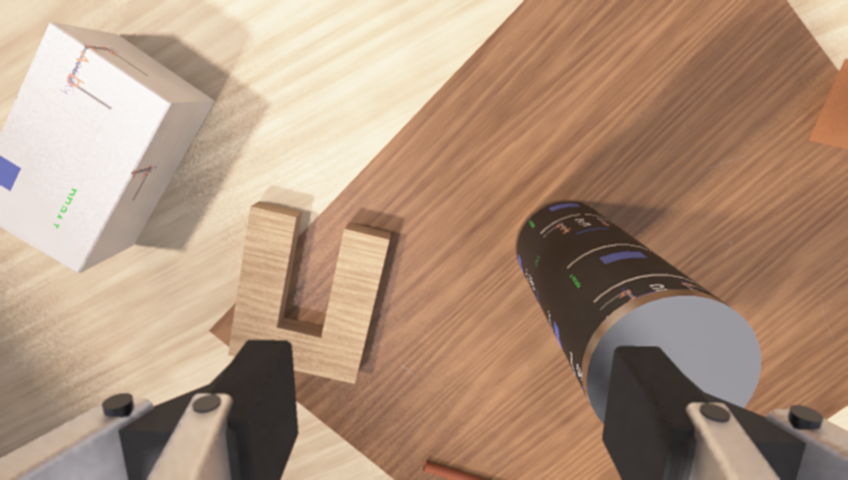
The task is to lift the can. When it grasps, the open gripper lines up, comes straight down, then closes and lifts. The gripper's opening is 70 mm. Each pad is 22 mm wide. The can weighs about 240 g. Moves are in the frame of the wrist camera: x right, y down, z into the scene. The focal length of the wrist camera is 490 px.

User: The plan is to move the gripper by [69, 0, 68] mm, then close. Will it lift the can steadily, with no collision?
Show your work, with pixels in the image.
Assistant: Open fingertips: [532, 332] and [725, 335]
Their height above the table: 105 mm
Way in: clear.
The fingers overlap it by 29 mm from their tips.
Width at the pads: 52 mm
Once gripped, the pads press on it head-on.
Weight: about 240 g
Center of mass: [600, 290], 1 mm horizontally from the middle of where it's gripped
The pads can hold that.
Answer: Yes.

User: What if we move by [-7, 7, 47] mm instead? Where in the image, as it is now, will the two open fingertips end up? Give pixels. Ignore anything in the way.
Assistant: [311, 367] and [529, 371]
